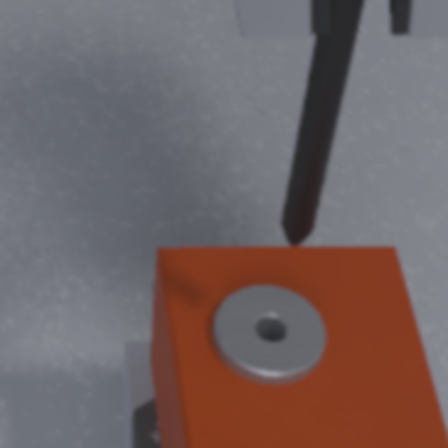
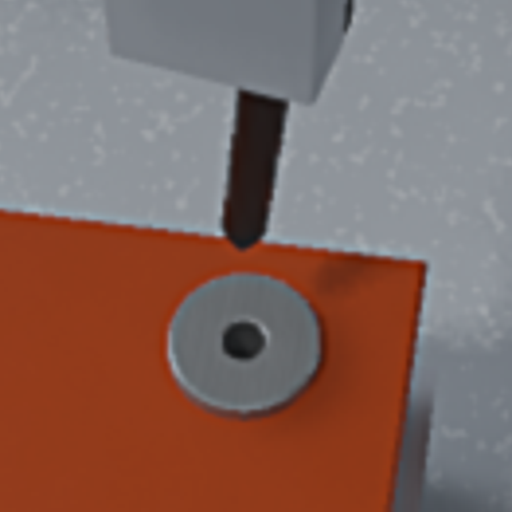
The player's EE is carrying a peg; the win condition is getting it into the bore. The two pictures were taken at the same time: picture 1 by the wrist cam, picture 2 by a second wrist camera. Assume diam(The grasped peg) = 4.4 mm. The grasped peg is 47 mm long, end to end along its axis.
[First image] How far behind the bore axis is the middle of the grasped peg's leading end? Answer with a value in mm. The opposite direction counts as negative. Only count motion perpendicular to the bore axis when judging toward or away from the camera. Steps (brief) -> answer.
The first image: tip at (294, 241), bore at (271, 327)
The second image: tip at (241, 242), bore at (244, 339)
Let g be the gap along the axis, d the offset away from the first image's camera, and s the offset to the right in the first image
s ≈ 0.4 mm
In the first image it looks 11.3 mm out along the axis: 0.64 g + 0.77 d = 11.3
In the second image it looks 8.7 mm out along the axis: 0.53 g - 0.42 d - 0.73 s = 8.7
Solving: g = 17.2 mm, d = 0.3 mm
Answer: 0.3
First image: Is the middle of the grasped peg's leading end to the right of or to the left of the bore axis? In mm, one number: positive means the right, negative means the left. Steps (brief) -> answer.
Tip at (294, 241), bore at (271, 327)
Gap along the axis ≈ 17.3 mm
Pushed straight in, it lands at (274, 327)
Its miss has a component of 2.9 px to the right
Scale that way ≈ 6.91 px/mm
Offset = 2.9 / 6.91 = 0.4 mm
Answer: 0.4
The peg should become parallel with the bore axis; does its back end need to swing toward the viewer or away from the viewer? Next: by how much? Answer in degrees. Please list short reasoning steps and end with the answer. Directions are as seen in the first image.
If it were straight, the peg would be seen about 45° from end-on
It's seen about 51° from end-on
Its back end leans 51 - 45 = 6° away from the viewer, so its tip points toward the viewer
Answer: toward, 6°
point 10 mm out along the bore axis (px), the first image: (281, 280)
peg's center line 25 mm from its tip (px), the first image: (331, 58)
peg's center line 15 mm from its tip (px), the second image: (257, 136)
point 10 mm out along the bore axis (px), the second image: (242, 283)
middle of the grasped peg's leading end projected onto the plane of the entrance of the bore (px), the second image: (244, 343)
